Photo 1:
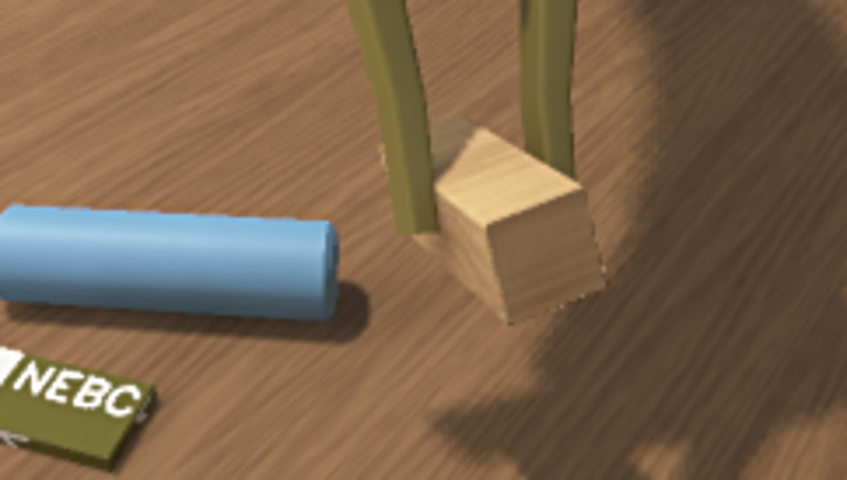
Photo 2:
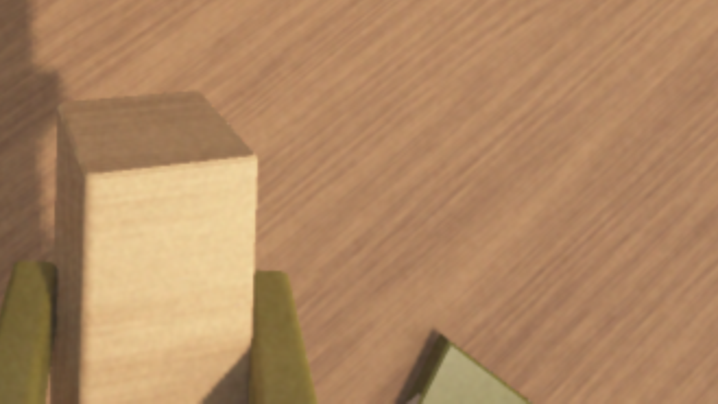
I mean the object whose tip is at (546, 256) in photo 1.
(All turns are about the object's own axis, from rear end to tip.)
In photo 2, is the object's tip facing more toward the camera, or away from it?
toward
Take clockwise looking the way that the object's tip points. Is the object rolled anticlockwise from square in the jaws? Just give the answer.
no
